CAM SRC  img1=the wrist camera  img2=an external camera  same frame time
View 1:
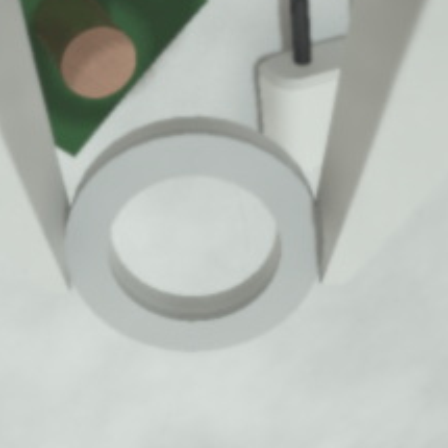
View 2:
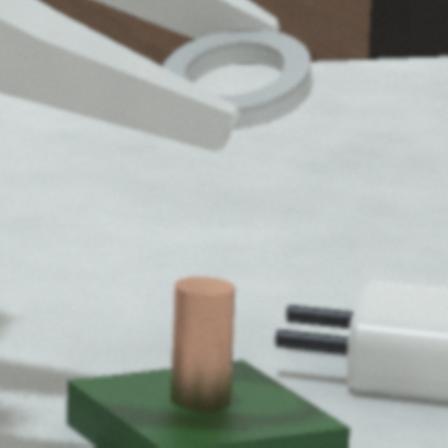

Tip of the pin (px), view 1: [99, 63]
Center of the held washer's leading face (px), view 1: [193, 229]
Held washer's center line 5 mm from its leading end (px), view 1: [194, 251]
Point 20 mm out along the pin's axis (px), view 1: [135, 113]
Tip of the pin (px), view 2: [205, 285]
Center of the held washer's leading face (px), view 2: [238, 90]
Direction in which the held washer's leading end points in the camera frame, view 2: [0.20, 0.89, 0.41]
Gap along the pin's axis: 43 mm
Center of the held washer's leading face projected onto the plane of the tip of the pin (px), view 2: [230, 289]
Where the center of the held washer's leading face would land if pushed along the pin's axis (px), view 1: [102, 91]
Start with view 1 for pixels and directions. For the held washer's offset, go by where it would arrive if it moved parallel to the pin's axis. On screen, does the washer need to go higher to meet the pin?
Yes
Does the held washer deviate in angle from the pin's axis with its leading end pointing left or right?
Right
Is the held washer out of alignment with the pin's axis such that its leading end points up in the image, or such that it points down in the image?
Down
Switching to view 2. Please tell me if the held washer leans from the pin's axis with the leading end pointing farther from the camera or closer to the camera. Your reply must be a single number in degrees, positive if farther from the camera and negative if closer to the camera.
18.5
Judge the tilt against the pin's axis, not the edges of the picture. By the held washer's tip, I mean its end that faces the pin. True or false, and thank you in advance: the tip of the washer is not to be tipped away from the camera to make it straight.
True
